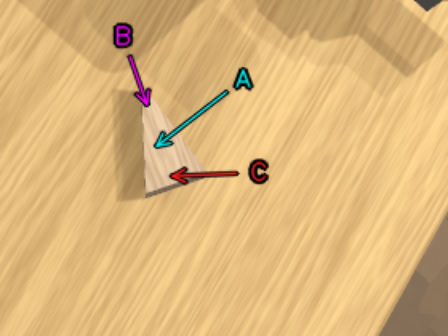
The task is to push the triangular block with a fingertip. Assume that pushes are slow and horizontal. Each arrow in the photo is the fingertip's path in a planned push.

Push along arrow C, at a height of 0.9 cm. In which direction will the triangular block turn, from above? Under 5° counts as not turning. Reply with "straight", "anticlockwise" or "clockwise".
clockwise
